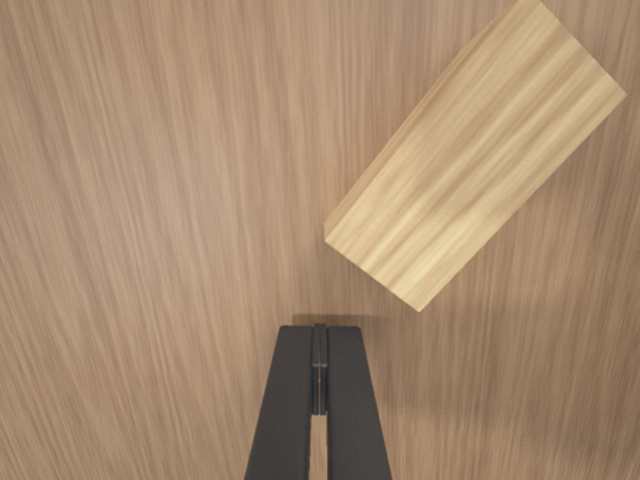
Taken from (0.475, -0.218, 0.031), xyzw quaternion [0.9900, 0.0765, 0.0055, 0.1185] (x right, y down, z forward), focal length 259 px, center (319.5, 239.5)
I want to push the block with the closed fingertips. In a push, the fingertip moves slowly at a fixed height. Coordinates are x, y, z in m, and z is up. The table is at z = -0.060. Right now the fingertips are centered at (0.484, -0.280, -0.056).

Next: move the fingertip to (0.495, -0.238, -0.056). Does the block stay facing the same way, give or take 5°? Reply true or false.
true

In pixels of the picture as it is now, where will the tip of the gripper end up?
(370, 243)
